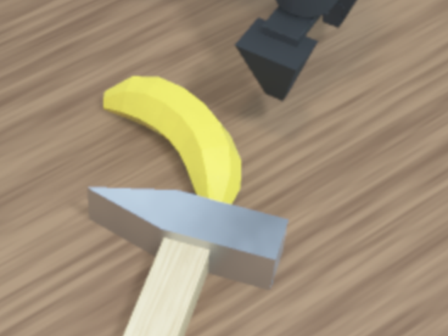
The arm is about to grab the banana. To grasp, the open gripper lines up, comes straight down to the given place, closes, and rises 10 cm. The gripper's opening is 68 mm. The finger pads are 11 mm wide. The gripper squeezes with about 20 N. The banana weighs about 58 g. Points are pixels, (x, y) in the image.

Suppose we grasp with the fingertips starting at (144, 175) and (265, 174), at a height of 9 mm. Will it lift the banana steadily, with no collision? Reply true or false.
true
